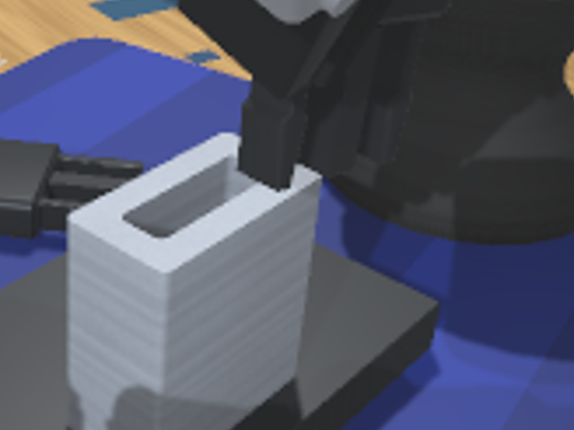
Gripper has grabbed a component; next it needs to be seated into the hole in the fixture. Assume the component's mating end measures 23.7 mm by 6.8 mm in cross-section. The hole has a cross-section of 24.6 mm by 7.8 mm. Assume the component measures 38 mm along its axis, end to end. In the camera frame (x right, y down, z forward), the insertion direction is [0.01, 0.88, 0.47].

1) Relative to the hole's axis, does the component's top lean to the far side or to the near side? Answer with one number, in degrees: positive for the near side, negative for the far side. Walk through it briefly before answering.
If it were straight, the component would be seen about 61° from end-on
It's seen about 69° from end-on
Its top leans 69 - 61 = 8° to the far side, so its bottom points to the near side
So: -8

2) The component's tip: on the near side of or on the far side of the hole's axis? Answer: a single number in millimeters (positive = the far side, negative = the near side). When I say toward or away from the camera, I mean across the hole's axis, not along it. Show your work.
Bottom at (317, 166), hole at (199, 194)
Gap along the axis ≈ 11.9 mm
Pushed straight in, it lands at (306, 246)
Its miss has a component of 39.3 px to the near side
Scale that way ≈ 4.08 px/mm
Offset = 39.3 / 4.08 = 9.6 mm
So: -9.6

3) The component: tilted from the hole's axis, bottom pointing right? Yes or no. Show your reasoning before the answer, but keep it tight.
Bottom at (317, 166)
10 mm back along its center line: (332, 88)
If it were straight, that would be at (327, 92)
The difference has a component of 5.6 px right
At about 8.78 px/mm, that's 5.6 / 8.78 = 0.6 mm
Its top leans asin(0.6 / 10) = 3° that way, so its bottom points left
So: no

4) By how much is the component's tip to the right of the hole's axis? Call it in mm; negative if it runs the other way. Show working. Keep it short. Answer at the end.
Bottom at (317, 166), hole at (199, 194)
Gap along the axis ≈ 11.9 mm
Pushed straight in, it lands at (306, 246)
Its miss has a component of 112.1 px right
Scale that way ≈ 7.69 px/mm
Offset = 112.1 / 7.69 = 14.6 mm
So: 14.6

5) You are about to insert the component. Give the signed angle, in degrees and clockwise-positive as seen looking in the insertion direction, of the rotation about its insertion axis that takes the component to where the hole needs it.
-9°

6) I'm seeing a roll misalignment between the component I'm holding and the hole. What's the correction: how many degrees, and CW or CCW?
9° CCW
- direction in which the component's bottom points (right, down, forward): [-0.08, 0.93, 0.35]
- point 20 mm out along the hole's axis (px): (208, 63)
